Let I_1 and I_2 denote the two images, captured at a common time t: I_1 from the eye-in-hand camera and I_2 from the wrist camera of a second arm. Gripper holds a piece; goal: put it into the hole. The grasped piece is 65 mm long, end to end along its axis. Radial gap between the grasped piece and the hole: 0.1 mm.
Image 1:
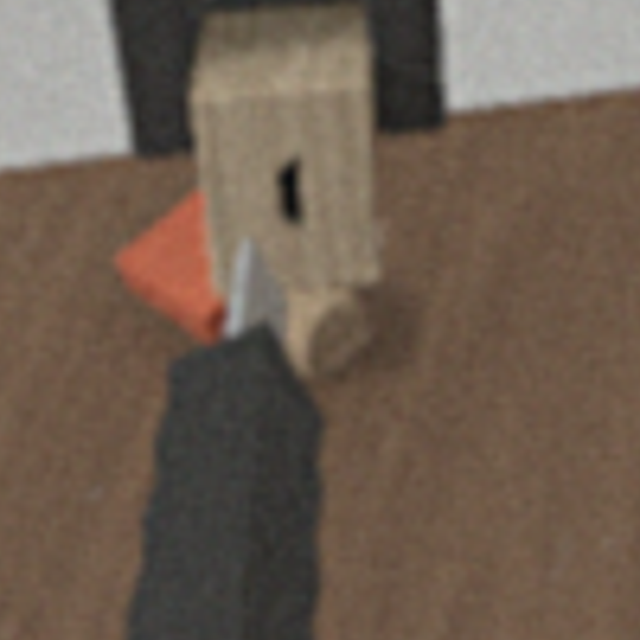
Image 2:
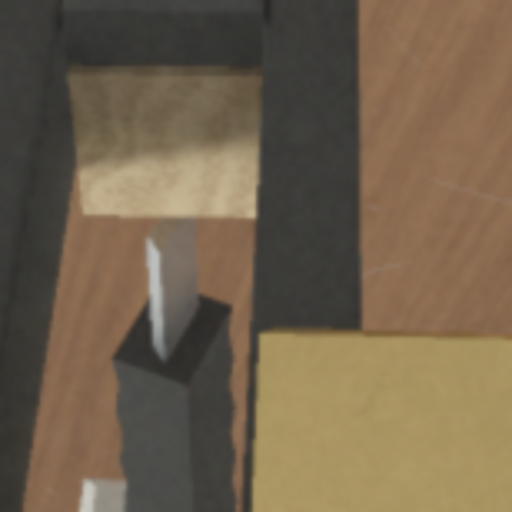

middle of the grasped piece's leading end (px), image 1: [259, 272]
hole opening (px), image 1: [289, 193]
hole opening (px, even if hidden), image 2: [185, 130]
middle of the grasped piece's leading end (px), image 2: [167, 223]
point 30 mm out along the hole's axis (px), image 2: [198, 349]
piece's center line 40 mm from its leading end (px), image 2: [181, 485]
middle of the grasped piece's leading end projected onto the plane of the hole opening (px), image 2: [161, 130]
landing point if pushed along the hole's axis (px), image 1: [265, 194]

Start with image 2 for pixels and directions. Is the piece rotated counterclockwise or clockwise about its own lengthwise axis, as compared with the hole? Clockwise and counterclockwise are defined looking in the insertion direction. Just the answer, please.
counterclockwise

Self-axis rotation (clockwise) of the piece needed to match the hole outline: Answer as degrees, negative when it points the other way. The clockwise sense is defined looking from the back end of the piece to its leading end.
21.3

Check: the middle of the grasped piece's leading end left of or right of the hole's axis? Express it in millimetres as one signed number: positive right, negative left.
-2

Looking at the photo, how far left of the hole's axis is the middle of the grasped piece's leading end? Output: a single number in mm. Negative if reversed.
2
